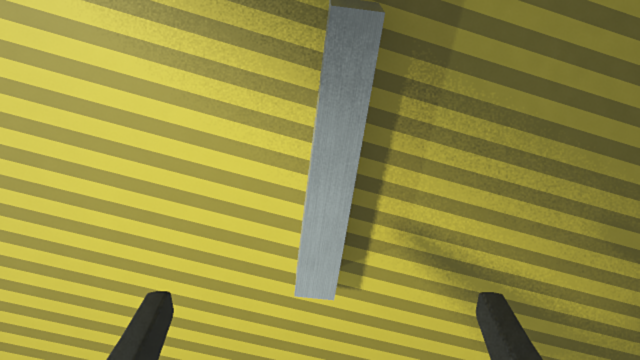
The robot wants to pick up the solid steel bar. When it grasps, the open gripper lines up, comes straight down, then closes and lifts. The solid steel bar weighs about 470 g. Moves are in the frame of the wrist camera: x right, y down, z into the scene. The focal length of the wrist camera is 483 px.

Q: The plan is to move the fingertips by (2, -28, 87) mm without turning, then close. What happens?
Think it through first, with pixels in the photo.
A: Open fingertips: (240, 180) and (411, 181)
Their height above the table: 27 mm
Way in: clear.
Between the pads: nothing. They close 3 mm short of it.
Answer: The fingers miss it, and close on air.

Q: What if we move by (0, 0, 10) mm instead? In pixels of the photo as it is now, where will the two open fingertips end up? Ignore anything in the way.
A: (185, 291) and (463, 292)
